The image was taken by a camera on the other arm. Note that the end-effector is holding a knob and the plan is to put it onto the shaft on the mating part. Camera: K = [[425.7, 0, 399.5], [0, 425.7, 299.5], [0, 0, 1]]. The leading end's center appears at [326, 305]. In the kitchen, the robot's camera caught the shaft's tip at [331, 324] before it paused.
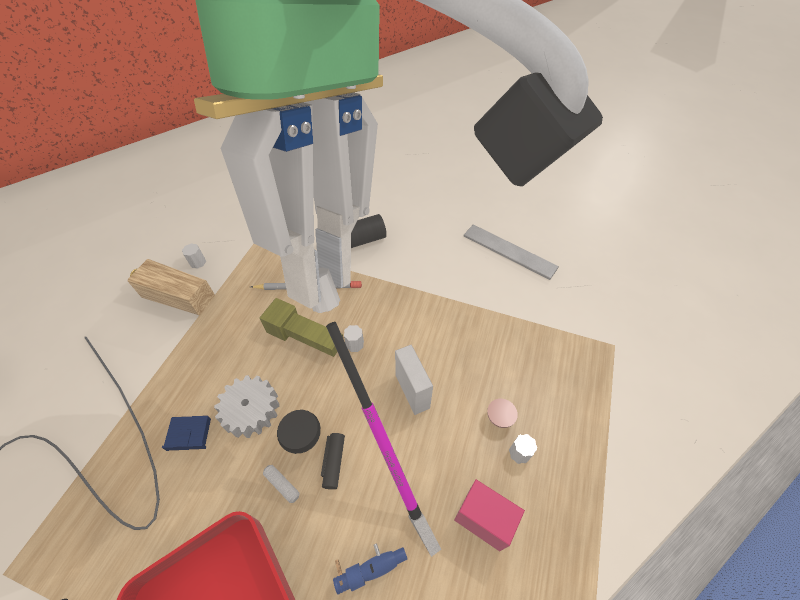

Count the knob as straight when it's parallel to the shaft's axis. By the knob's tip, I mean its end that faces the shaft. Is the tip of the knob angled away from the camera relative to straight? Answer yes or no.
yes
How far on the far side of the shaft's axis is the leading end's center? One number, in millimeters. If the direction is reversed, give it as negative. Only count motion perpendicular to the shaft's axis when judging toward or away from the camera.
1.7
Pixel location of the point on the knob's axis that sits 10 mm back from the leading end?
[321, 292]
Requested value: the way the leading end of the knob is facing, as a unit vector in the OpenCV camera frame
[0.25, 0.85, 0.46]
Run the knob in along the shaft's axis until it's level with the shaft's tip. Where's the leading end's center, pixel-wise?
[334, 322]
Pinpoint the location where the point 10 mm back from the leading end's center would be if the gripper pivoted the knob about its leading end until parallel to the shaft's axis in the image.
[320, 291]
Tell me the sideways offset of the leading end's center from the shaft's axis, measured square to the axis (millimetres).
2.9
